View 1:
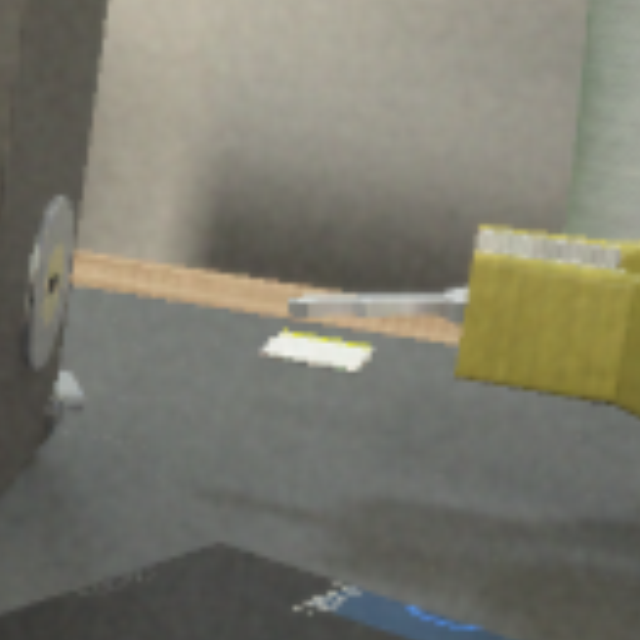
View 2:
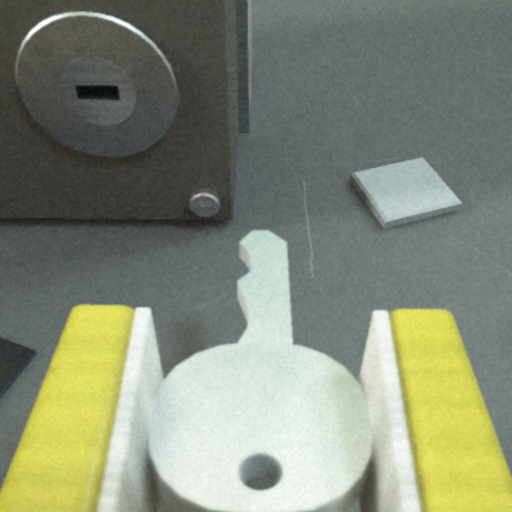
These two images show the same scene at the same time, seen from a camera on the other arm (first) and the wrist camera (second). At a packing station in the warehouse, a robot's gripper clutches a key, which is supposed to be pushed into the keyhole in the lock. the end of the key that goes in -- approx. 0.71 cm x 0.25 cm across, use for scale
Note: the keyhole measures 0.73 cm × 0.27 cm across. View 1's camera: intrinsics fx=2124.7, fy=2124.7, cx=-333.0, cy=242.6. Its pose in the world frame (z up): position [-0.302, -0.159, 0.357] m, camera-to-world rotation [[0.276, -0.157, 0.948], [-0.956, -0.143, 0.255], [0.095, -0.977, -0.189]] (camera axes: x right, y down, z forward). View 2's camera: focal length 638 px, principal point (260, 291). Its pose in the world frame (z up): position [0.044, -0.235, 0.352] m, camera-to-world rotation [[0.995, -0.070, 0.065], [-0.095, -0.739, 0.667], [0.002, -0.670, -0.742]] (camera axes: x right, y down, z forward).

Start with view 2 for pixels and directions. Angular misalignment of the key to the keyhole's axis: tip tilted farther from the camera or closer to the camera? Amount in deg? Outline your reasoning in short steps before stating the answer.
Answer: Tip at (260, 237)
30 mm back along its center line: (260, 395)
If it were straight, that would be at (257, 426)
The difference has a component of 28.0 px closer to the camera
At about 5.33 px/mm, that's 28.0 / 5.33 = 5.3 mm
Its rear end leans asin(5.3 / 30) = 10° that way, so its tip points farther from the camera
=> 10 degrees farther
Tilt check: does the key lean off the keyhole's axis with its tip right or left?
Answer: Right
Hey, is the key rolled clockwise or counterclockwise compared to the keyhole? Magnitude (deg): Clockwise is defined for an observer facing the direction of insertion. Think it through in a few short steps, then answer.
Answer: Across its tip, its midline runs from (253, 237) to (268, 237)
Matched to the keyhole, that would run from (253, 237) to (268, 237)
So it's rolled about 0°
=> 0 degrees
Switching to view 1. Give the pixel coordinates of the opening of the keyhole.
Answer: (52, 284)
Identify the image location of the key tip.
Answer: (289, 307)
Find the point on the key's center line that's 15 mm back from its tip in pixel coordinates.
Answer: (386, 306)
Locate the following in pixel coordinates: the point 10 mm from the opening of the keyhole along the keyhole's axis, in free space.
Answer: (116, 295)
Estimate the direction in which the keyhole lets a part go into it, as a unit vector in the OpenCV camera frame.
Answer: [-0.92, -0.16, 0.35]
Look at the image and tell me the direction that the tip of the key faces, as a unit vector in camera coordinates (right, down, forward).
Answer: [-0.93, 0.02, 0.37]
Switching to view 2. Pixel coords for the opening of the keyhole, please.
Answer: (97, 92)
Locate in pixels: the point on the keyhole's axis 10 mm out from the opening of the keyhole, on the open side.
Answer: (86, 125)
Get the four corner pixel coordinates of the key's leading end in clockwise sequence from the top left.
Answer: (253, 230), (268, 230), (268, 245), (253, 245)
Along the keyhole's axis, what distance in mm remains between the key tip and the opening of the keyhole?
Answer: 33.2 mm
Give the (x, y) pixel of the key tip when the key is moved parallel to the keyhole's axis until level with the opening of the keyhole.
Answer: (262, 108)
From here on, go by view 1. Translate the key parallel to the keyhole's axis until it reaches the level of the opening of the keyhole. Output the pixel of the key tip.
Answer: (86, 273)
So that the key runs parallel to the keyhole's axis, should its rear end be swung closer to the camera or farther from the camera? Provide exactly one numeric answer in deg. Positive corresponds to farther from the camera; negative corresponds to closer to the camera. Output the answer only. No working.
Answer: +1
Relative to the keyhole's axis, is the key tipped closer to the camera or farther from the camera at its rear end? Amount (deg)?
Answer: 1 degree closer
